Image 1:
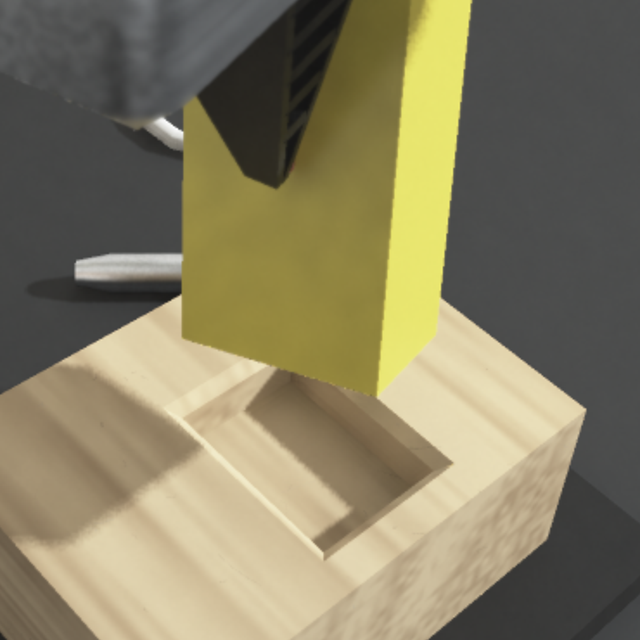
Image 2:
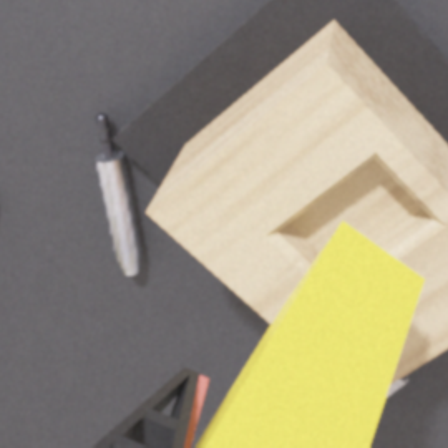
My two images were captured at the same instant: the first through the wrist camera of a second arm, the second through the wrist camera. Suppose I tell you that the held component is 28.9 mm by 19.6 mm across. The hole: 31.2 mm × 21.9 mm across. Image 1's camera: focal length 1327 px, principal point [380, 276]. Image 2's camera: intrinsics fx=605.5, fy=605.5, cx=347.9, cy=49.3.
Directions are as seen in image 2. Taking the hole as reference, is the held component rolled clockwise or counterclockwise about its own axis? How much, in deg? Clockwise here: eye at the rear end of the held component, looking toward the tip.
counterclockwise, 20 deg
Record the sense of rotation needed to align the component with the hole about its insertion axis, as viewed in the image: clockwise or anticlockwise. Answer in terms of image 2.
clockwise
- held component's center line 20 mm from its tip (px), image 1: [318, 202]
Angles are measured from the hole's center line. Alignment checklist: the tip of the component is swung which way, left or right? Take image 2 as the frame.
right
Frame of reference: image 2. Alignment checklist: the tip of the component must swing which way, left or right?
left
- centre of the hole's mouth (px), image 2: [354, 231]
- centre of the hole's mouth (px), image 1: [307, 435]
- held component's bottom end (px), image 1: [310, 337]
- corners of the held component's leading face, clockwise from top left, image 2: [343, 219], [425, 278], [356, 359], [283, 305]
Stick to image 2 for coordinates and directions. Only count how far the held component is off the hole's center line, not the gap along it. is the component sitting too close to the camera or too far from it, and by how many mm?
too far from the camera, 0.7 mm
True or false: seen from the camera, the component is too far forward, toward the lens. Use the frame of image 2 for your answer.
False
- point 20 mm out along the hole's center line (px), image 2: [353, 289]
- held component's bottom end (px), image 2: [350, 292]
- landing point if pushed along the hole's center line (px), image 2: [352, 233]
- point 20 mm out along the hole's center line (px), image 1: [315, 341]
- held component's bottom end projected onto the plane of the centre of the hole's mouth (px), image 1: [303, 432]
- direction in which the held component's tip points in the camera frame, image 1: [-0.07, 0.90, 0.43]
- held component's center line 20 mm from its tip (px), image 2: [313, 366]
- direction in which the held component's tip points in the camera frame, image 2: [0.33, -0.30, 0.89]
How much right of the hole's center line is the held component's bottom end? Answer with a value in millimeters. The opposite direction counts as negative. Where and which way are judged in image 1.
-0.7
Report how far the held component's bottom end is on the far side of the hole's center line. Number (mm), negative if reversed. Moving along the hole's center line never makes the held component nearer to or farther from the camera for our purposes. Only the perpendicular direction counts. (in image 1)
+0.6
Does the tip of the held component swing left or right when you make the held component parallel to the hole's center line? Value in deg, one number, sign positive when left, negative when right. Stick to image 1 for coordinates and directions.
+1
